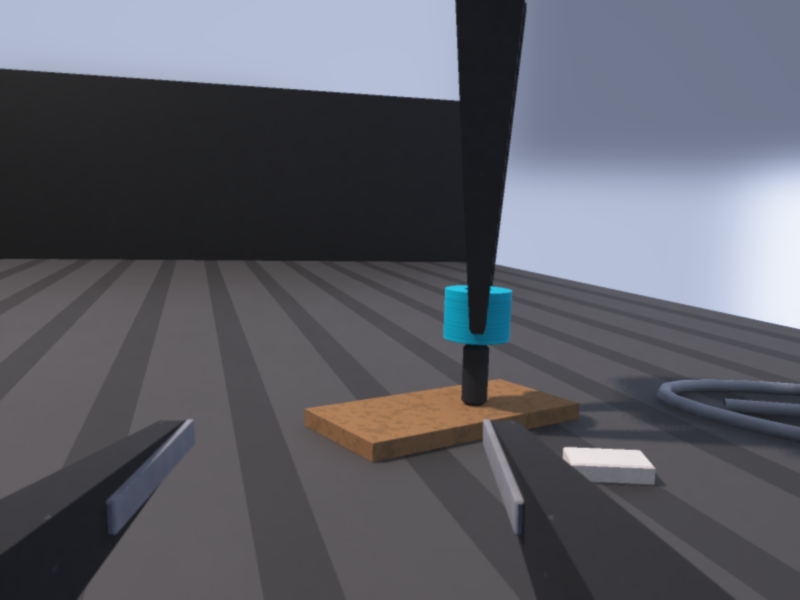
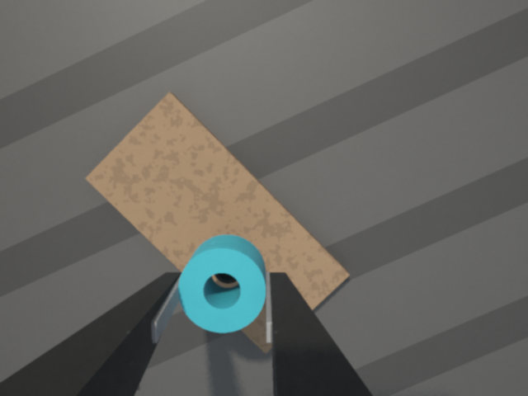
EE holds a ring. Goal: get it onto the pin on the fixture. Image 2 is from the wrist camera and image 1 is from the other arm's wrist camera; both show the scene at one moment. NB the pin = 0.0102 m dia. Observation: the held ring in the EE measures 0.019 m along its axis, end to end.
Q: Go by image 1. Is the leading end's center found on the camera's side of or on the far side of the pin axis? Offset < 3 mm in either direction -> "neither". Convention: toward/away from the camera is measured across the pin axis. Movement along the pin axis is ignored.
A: neither
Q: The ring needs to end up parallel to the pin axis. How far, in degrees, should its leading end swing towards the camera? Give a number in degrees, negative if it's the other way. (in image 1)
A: 0
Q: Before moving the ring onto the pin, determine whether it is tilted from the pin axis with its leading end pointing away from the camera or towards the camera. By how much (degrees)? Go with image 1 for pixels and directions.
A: 0°
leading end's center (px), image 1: (476, 338)
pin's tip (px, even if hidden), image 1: (476, 343)
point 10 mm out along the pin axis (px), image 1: (477, 317)
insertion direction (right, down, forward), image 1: [-0.03, 0.99, 0.13]
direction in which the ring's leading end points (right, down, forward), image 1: [-0.03, 0.99, 0.13]
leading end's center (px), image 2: (227, 271)
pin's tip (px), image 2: (227, 270)
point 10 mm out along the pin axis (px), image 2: (225, 279)
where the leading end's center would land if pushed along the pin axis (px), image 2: (227, 270)
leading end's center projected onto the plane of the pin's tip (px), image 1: (476, 343)
